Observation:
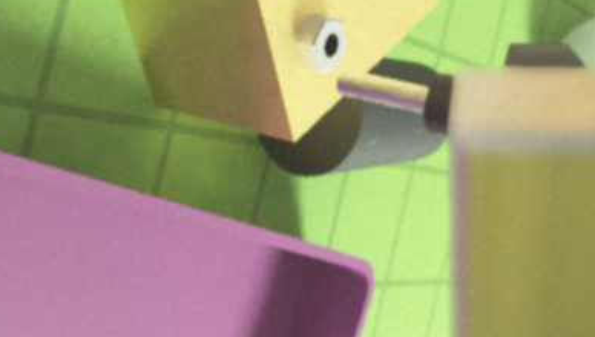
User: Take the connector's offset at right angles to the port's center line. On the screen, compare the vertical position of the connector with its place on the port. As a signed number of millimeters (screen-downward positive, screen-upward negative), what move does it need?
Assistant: -5 mm

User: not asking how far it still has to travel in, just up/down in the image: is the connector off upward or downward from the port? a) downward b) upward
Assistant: a

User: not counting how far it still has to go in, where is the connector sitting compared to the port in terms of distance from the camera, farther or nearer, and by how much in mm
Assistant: nearer, 5 mm
